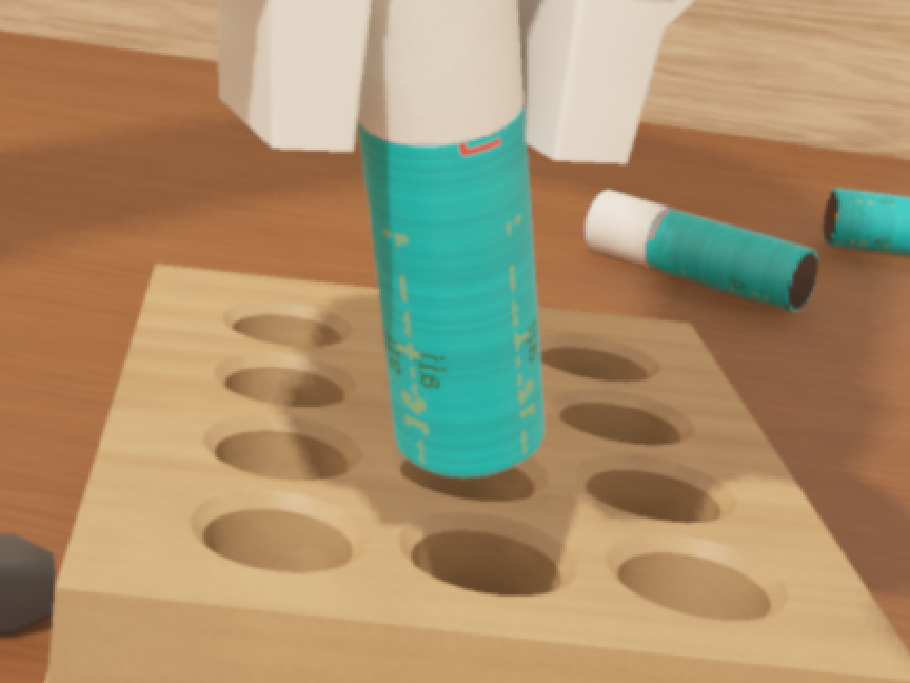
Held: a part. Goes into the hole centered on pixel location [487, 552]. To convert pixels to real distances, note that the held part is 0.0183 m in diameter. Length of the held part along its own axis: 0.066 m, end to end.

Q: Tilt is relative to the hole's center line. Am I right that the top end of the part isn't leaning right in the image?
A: Yes
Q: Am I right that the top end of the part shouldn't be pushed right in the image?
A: No
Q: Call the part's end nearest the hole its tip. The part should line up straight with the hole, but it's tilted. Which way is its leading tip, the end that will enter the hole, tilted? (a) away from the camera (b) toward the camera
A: a
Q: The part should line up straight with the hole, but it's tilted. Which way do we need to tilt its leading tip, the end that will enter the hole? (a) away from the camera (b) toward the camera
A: b
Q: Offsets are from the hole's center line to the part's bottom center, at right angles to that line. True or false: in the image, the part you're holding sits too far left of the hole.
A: True
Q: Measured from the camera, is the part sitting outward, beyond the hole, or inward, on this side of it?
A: Inward
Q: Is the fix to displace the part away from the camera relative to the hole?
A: Yes
